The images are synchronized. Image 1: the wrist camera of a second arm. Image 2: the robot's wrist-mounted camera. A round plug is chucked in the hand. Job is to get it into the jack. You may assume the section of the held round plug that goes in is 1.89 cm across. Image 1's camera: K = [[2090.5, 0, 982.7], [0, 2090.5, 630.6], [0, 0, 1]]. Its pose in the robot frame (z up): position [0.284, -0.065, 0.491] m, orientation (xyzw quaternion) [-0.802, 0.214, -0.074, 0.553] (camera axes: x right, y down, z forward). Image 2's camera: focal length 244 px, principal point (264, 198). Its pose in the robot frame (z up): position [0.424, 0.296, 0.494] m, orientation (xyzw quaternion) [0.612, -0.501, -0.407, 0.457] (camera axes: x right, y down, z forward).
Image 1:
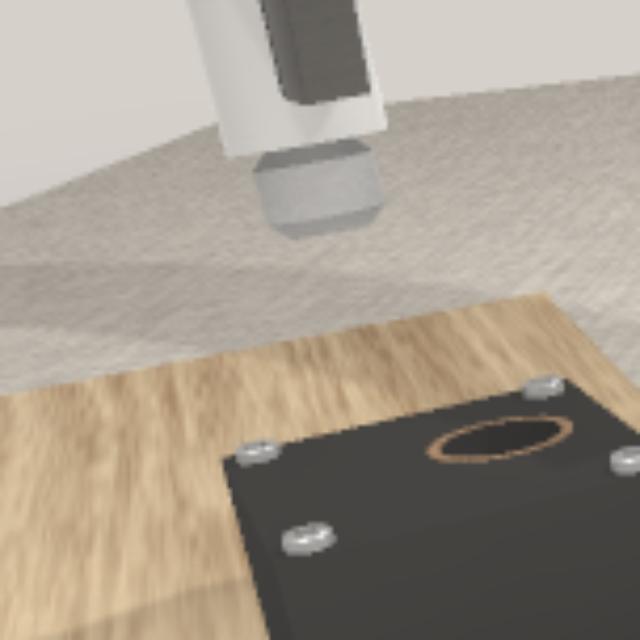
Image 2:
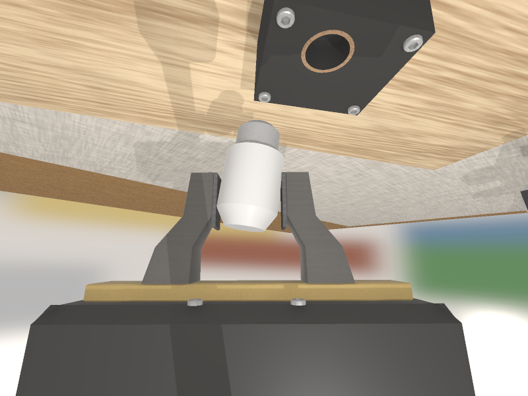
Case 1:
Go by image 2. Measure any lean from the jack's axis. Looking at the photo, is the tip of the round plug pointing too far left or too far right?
It's pointing too far right.
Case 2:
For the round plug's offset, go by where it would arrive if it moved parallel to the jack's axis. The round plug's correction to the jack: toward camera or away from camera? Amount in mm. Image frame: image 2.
Toward camera, 7.1 mm.
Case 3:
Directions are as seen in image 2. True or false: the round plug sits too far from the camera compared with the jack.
True
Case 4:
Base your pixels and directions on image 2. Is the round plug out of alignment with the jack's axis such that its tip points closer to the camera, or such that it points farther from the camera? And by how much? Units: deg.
1.1° farther
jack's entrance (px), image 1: (501, 438)
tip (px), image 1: (330, 231)
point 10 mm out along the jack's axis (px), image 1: (487, 377)
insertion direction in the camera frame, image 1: [0.12, 0.92, 0.38]
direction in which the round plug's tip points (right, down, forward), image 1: [0.16, 0.94, 0.30]
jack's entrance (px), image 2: (327, 53)
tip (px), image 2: (259, 128)
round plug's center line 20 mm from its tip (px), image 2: (253, 169)
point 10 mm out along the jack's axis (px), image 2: (327, 72)
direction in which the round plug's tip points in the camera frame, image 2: [0.13, -0.96, 0.26]
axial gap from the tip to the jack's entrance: 32.3 mm
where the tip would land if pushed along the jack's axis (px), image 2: (262, 68)
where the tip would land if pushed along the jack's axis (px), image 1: (376, 423)
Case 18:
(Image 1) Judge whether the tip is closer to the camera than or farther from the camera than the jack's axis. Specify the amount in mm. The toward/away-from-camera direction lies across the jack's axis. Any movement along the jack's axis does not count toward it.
24.1 mm farther
